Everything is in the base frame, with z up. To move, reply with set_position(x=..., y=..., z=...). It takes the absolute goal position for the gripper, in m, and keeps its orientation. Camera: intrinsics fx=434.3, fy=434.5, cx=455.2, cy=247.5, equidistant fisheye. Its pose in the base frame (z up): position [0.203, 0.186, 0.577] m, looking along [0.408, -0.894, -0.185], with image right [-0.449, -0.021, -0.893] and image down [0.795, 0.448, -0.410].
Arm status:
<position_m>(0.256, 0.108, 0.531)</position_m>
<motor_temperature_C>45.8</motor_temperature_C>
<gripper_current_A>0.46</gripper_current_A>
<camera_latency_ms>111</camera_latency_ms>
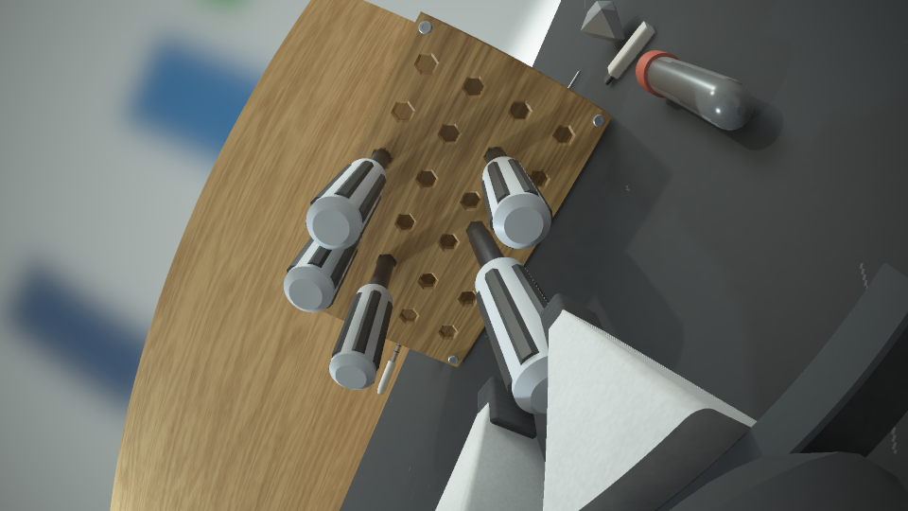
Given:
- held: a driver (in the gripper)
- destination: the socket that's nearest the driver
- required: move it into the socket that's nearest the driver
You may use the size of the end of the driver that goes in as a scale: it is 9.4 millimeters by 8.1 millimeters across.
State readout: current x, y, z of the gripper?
(0.256, 0.108, 0.531)
